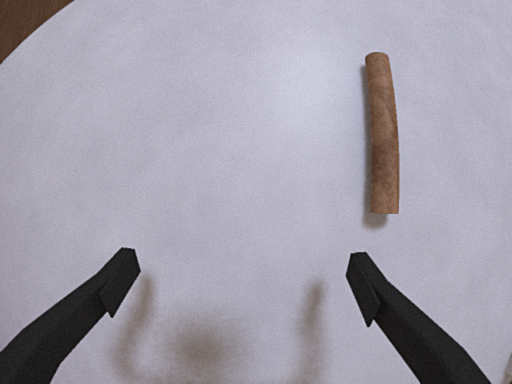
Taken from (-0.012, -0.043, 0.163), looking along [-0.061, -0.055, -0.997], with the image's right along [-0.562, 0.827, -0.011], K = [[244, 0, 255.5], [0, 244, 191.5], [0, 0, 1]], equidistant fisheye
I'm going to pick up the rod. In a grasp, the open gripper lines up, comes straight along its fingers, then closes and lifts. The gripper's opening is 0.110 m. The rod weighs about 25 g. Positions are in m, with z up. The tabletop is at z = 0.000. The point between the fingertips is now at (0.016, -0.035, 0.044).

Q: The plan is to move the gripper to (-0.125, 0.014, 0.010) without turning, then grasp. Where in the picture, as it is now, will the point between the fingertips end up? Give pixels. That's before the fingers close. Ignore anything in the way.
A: (404, 127)

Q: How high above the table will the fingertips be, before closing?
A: 0.010 m

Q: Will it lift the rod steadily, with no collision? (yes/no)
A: yes

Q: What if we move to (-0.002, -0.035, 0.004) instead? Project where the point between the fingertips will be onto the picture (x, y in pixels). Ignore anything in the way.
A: (259, 231)

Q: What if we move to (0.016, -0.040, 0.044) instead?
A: (232, 261)
